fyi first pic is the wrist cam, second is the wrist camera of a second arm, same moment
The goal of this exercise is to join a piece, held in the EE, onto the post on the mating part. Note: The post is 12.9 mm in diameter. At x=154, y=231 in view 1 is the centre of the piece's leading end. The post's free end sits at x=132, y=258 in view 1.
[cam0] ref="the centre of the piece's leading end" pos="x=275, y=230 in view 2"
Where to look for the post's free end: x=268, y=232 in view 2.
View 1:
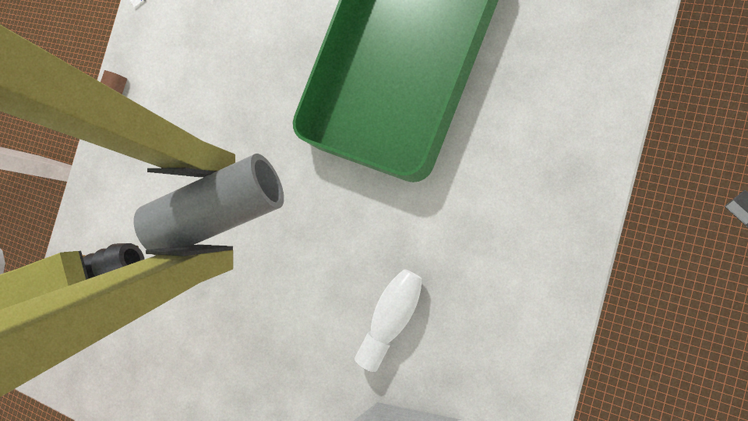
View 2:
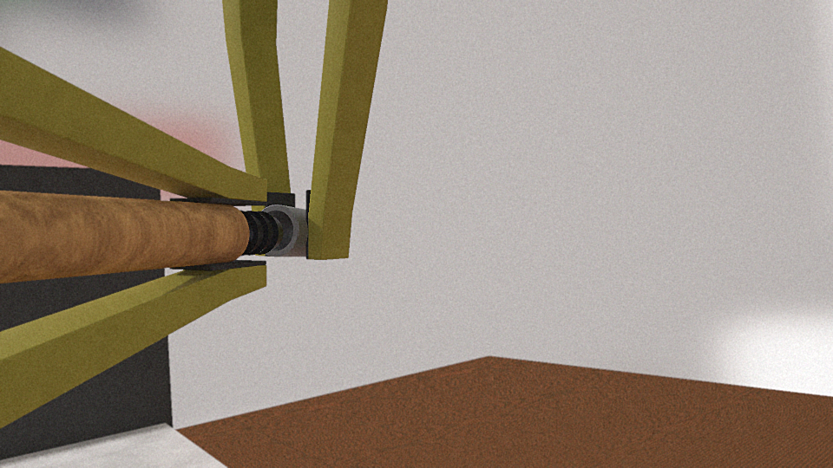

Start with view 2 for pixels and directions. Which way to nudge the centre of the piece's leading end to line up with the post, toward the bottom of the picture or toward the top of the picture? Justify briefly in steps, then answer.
Leading end at x=275, y=230, post at x=268, y=232
Gap along the axis ≈ 11.4 mm
Pushed straight on, it lands at x=254, y=230
Its miss has a component of 2.1 px toward the top of the picture
Scale that way ≈ 3.28 px/mm
Offset = 2.1 / 3.28 = 0.6 mm
Answer: Down

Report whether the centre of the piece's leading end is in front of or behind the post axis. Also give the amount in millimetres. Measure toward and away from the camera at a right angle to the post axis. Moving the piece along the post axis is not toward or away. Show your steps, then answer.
View 2: leading end at x=275, y=230, post at x=268, y=232
View 1: leading end at x=154, y=231, post at x=132, y=258
Let g be the gap along the axis, d the offset away from view 2's camera, and s the offset downward in view 2
s ≈ -0.7 mm
In view 2 it looks 2.0 mm out along the axis: 0.56 g - 0.83 d = 2.0
In view 1 it looks 8.7 mm out along the axis: 0.74 g + 0.15 d + 0.66 s = 8.7
Solving: g = 11.3 mm, d = 5.2 mm
Answer: Behind, 5.2 mm

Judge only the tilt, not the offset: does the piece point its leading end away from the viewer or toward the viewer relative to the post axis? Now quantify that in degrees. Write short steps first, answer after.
Leading end at x=275, y=230
20 mm back along its center line: x=304, y=233
If it were straight, that would be at x=306, y=230
The difference has a component of 1.9 px away from the viewer
At about 2.45 px/mm, that's 1.9 / 2.45 = 0.8 mm
Its rear end leans asin(0.8 / 20) = 2° that way, so its leading end points toward the viewer
Answer: Toward, 2°

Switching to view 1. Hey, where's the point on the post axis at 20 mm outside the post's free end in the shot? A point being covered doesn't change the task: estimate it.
x=182, y=238

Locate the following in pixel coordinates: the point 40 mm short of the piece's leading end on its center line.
x=265, y=182

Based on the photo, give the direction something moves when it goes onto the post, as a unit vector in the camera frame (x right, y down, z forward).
[-0.90, 0.33, 0.28]

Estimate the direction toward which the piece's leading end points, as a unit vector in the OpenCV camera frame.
[-0.90, 0.37, 0.22]

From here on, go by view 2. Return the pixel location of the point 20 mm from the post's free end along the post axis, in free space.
x=303, y=232

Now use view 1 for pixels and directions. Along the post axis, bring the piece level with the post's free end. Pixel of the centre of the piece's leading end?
x=126, y=242

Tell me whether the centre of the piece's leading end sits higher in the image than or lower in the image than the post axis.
Higher

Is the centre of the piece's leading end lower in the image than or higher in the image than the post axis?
Higher
